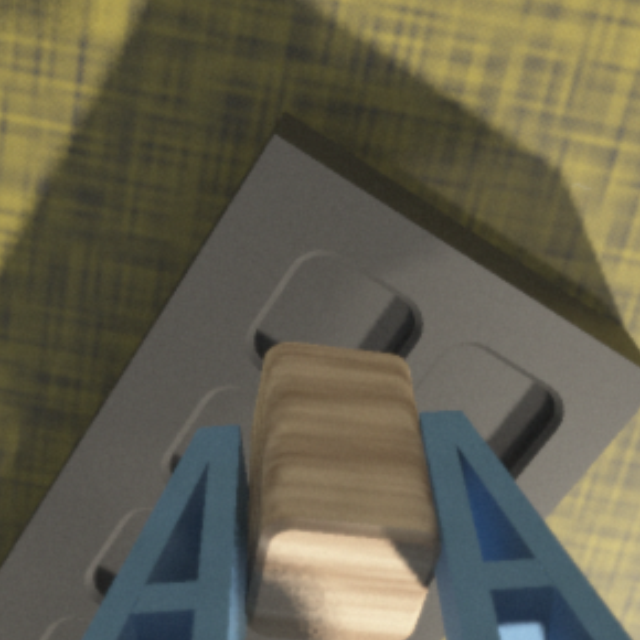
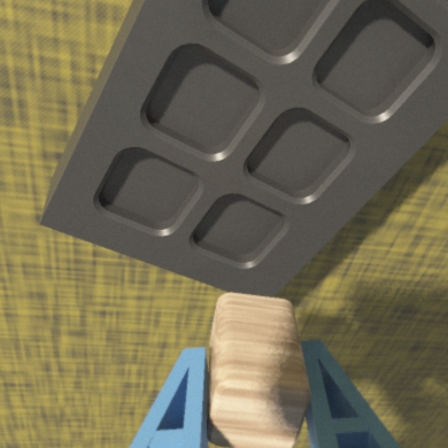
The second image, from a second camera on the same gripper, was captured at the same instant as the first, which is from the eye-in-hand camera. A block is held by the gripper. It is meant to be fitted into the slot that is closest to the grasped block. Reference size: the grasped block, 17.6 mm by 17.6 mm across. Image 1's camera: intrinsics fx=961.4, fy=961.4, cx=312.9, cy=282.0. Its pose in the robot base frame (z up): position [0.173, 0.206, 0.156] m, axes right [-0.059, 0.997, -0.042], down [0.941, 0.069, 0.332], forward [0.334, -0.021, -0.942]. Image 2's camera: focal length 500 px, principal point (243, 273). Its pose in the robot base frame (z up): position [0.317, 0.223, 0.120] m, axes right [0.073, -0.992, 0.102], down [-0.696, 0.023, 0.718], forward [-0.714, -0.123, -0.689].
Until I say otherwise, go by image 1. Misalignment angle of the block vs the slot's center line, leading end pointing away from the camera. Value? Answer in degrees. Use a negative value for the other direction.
-14
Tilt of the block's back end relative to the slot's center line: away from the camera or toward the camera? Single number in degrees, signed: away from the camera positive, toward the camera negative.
14
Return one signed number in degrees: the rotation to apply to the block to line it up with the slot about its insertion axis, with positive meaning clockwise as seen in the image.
23
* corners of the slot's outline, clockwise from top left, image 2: (227, 191), (291, 221), (249, 269), (187, 245)
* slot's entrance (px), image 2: (239, 233)
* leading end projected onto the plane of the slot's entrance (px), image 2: (239, 242)
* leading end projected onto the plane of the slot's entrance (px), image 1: (333, 315)
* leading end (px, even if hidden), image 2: (250, 324)
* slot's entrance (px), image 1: (333, 334)
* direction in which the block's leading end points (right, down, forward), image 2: [-0.03, -0.53, 0.85]
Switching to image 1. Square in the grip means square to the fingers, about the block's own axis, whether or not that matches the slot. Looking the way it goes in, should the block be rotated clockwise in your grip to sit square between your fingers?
No
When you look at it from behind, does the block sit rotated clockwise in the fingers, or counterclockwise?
clockwise
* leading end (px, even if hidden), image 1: (328, 399)
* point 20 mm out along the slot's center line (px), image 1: (330, 392)
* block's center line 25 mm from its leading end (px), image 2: (256, 405)
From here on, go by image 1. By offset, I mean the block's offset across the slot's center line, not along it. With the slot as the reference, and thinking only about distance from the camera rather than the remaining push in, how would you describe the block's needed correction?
Further from the camera
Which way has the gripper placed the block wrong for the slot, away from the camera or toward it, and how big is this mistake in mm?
Toward the camera, 3.1 mm.
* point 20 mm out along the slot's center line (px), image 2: (247, 288)
